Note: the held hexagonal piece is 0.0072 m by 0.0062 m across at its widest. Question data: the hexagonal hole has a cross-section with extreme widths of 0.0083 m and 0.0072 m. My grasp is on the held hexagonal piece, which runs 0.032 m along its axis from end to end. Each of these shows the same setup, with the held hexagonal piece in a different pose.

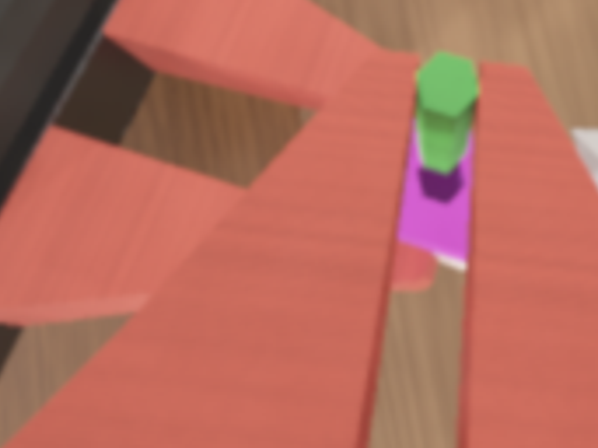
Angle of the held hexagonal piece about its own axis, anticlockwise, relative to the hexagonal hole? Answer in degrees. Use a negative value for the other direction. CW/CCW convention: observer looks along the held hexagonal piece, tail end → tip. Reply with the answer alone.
1
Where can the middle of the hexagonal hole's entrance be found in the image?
[441, 177]

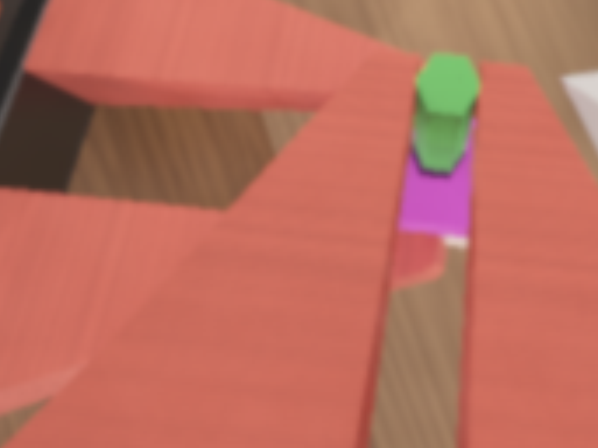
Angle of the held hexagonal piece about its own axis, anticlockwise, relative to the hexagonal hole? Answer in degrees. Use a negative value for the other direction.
0
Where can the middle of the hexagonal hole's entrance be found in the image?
[437, 151]
